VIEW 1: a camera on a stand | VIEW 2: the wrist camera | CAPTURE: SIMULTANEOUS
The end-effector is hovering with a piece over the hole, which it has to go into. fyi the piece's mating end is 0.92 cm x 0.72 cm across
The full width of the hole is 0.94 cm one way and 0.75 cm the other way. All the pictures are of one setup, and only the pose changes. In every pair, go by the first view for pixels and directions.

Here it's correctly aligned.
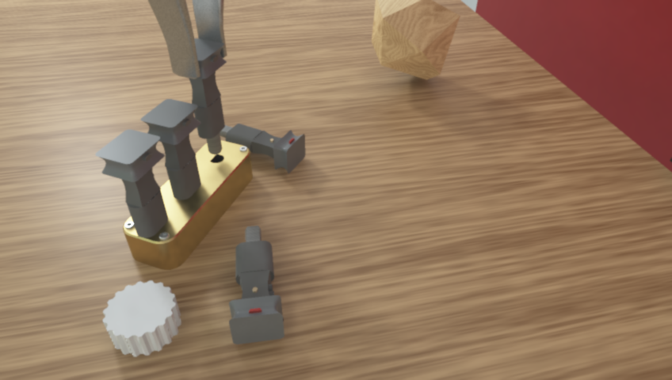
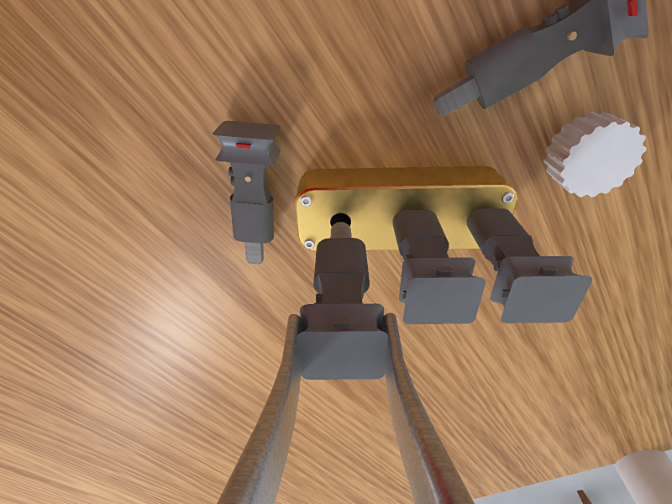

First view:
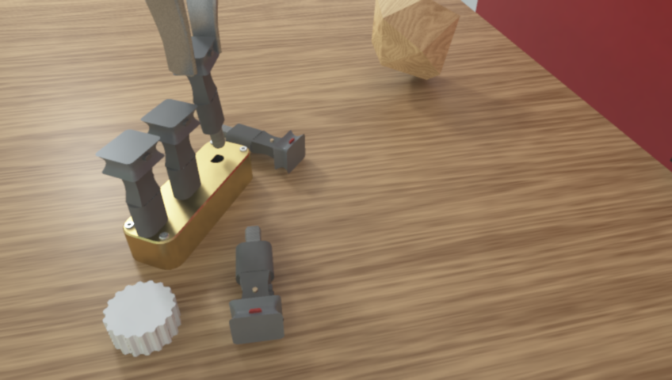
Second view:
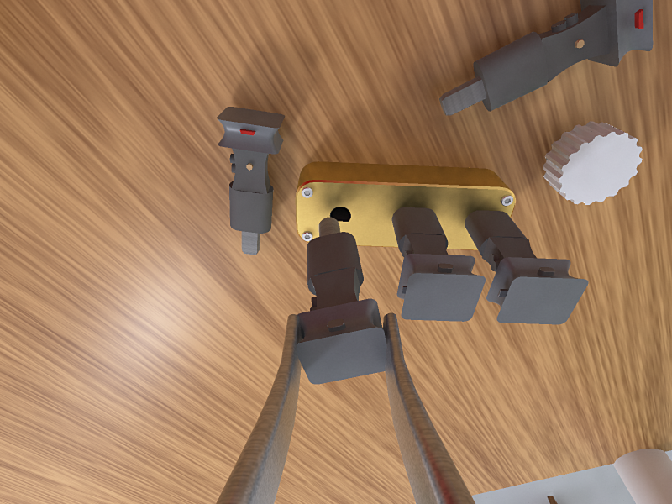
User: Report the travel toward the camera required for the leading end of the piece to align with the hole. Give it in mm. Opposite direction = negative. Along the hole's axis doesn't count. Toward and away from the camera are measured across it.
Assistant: +4
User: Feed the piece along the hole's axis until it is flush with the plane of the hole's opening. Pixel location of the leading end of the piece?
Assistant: (220, 154)

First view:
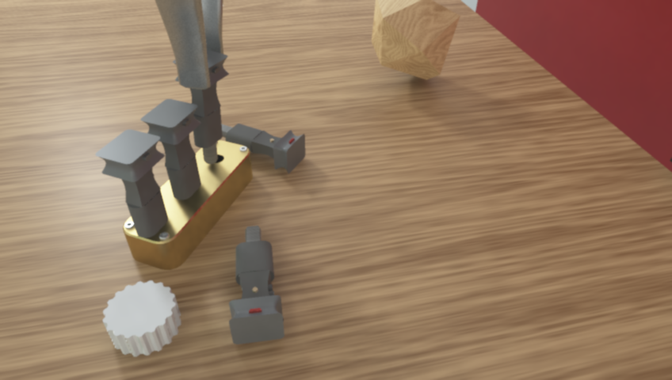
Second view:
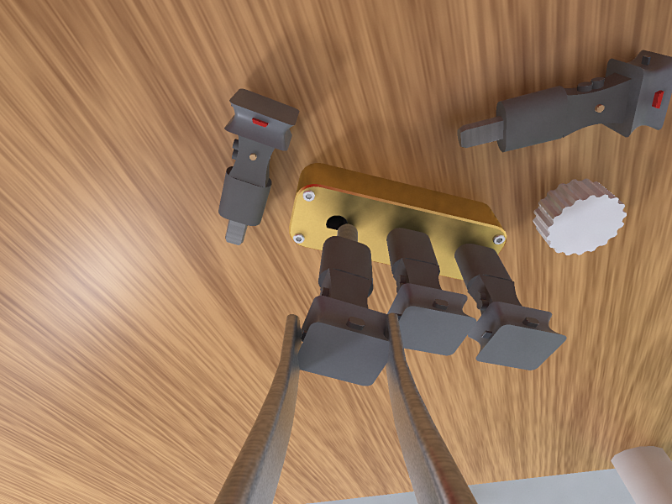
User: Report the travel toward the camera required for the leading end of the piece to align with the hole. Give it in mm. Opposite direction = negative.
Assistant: -4
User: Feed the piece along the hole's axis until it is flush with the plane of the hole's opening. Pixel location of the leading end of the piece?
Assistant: (211, 162)
